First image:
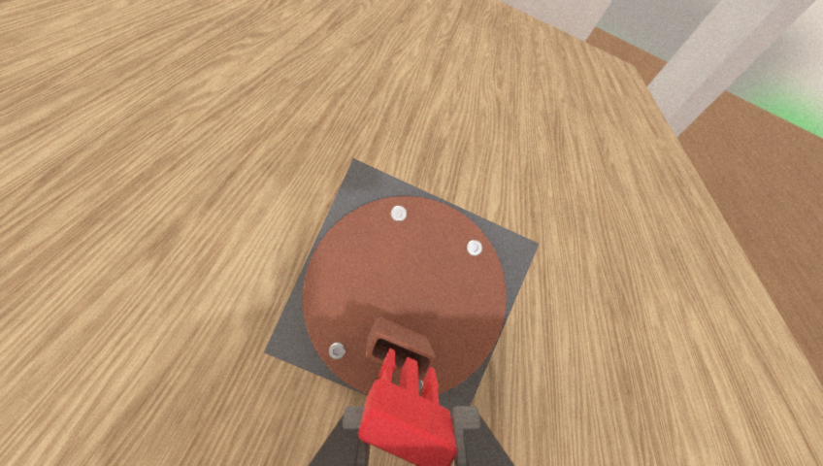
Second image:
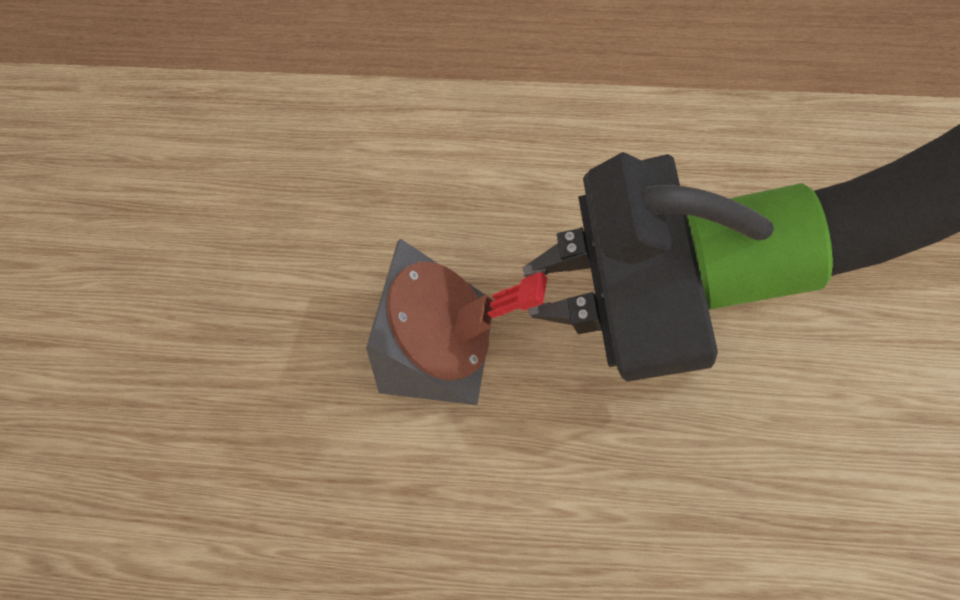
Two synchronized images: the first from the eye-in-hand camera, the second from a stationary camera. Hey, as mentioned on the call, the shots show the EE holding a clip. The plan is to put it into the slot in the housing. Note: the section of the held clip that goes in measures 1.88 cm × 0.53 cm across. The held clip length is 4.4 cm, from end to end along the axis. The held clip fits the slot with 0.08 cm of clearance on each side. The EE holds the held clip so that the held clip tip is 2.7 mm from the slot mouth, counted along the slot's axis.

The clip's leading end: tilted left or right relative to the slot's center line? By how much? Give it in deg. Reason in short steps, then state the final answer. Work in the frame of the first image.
Leading end at [409, 365]
30 mm back along its center line: [408, 412]
If it were straight, that would be at [417, 402]
The difference has a component of 10.8 px left
At about 3.8 px/mm, that's 10.8 / 3.8 = 2.8 mm
Its rear end leans asin(2.8 / 30) = 5° that way, so its leading end points right
=> Right, 5°

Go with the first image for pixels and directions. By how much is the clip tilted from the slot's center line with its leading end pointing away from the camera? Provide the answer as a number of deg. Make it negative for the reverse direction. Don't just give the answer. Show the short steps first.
Leading end at [409, 365]
30 mm back along its center line: [408, 412]
If it were straight, that would be at [417, 402]
The difference has a component of 8.0 px farther from the camera
At about 3.79 px/mm, that's 8.0 / 3.79 = 2.1 mm
Its rear end leans asin(2.1 / 30) = 4° that way, so its leading end points closer to the camera
=> -4

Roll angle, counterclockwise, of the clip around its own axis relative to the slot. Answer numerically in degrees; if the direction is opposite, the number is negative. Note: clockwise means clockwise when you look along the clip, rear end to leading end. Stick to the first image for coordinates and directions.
-1

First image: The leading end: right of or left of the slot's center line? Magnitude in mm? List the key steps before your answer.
Leading end at [409, 365], slot at [401, 357]
Gap along the axis ≈ 2.7 mm
Pushed straight in, it lands at [408, 363]
Its miss has a component of 6.1 px right
Scale that way ≈ 2.87 px/mm
Offset = 6.1 / 2.87 = 2.1 mm
=> Right, 2.1 mm

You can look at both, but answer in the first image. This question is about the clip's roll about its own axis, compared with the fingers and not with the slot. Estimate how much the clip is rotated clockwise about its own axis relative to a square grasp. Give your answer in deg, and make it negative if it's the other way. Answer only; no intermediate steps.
26

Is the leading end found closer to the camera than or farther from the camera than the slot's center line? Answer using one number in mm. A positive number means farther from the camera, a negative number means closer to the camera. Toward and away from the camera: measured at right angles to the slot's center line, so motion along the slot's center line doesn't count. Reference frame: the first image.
2.5

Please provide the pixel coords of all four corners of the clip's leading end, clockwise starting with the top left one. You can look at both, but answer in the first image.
[390, 348], [434, 369], [427, 382], [383, 362]

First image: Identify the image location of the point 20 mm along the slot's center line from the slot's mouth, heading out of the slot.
[404, 377]

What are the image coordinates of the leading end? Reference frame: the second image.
[492, 306]

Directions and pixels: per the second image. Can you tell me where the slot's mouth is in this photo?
[488, 310]

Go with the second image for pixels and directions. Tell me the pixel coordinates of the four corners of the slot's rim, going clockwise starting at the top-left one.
[486, 296], [493, 301], [489, 325], [482, 320]

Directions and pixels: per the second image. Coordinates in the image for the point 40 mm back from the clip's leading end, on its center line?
[537, 289]

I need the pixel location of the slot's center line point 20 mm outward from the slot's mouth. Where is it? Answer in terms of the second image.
[508, 300]

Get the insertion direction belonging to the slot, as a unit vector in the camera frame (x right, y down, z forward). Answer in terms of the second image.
[-0.65, 0.37, 0.66]

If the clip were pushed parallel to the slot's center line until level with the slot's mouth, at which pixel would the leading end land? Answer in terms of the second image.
[489, 307]

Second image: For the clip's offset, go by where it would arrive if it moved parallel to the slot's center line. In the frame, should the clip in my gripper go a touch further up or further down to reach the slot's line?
down

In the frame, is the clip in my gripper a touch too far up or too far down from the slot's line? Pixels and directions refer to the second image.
up
